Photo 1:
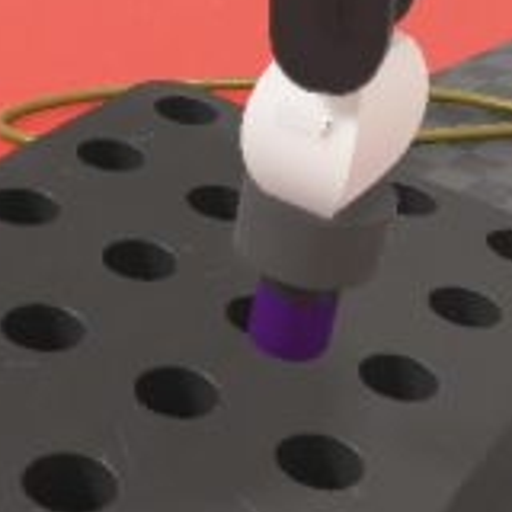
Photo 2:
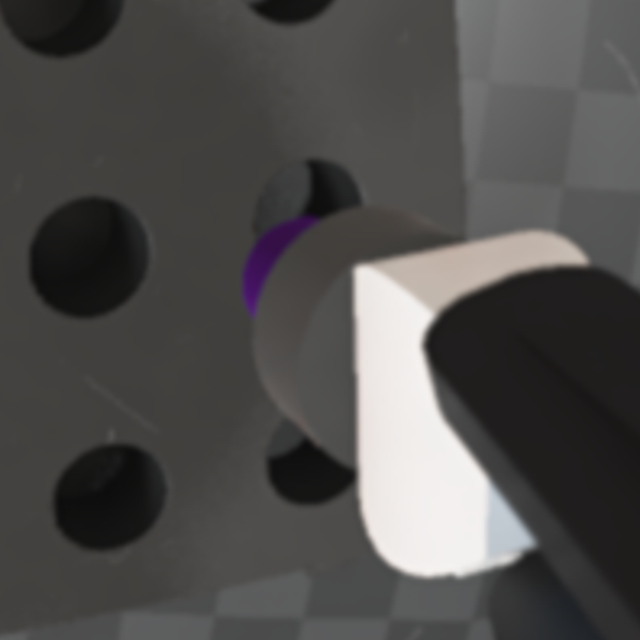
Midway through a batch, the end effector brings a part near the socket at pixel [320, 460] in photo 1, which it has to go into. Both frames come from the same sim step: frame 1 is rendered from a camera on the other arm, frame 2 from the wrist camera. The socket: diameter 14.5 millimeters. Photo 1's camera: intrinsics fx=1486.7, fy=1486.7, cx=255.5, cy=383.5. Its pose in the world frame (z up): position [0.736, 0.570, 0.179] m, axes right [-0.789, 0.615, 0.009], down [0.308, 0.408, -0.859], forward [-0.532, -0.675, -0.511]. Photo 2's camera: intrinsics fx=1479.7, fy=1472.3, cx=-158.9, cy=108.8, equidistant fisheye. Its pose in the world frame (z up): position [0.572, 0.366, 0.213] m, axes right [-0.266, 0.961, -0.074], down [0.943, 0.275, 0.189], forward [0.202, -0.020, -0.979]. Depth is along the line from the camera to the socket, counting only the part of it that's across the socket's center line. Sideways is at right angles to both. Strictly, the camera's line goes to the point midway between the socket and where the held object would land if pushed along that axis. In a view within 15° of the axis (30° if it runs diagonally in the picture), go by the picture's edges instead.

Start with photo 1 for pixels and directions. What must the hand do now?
Shift the part 9.3 mm right and 3.8 mm towards the camera. Then guide it straight in.
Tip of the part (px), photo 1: (288, 339)
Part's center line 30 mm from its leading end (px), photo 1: (325, 169)
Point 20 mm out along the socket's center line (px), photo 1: (345, 359)
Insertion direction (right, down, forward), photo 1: [-0.17, 0.80, 0.58]
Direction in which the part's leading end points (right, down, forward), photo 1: [-0.17, 0.80, 0.58]
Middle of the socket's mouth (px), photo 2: (311, 219)
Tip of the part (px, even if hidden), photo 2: (295, 274)
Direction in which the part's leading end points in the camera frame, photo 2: [-0.10, -0.17, 0.98]
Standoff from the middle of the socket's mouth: 18.8 mm
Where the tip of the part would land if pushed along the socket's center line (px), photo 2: (232, 231)
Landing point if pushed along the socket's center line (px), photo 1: (267, 433)
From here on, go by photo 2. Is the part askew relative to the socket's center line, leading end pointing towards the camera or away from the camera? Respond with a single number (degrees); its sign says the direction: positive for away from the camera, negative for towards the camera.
0
